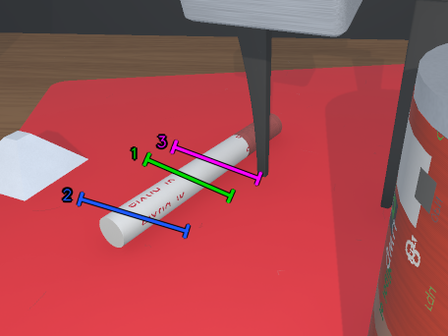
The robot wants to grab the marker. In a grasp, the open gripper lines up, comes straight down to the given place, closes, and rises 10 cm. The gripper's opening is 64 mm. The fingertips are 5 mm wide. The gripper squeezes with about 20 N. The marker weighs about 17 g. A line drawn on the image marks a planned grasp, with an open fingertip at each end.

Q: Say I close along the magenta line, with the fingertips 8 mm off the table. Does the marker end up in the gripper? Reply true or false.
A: true
